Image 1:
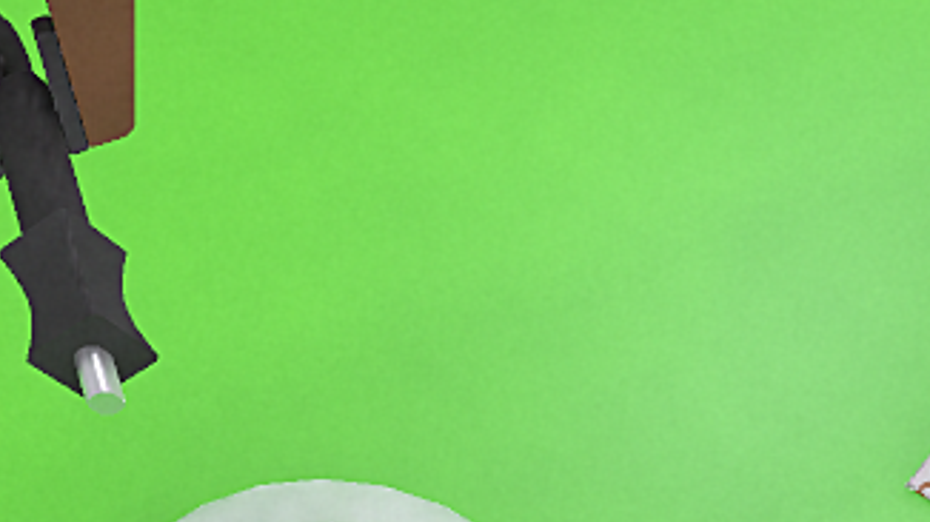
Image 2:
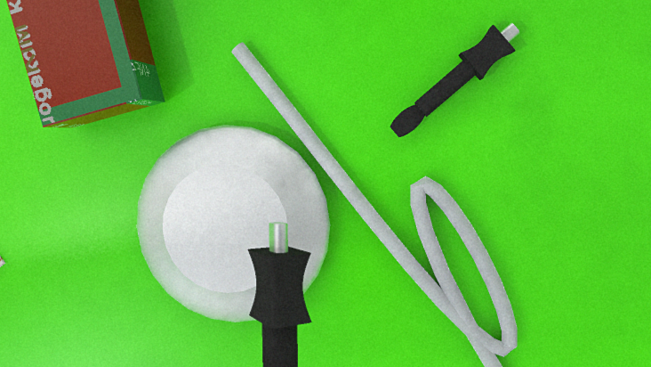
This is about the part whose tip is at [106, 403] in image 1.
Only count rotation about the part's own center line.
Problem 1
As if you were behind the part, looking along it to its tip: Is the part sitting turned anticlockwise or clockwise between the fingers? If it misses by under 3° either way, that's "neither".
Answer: clockwise
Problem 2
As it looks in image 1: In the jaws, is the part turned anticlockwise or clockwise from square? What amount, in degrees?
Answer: anticlockwise, 25°
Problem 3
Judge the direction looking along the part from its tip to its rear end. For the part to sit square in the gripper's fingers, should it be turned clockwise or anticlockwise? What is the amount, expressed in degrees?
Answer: clockwise, 25°
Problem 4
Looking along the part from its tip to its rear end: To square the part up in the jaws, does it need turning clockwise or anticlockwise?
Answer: clockwise
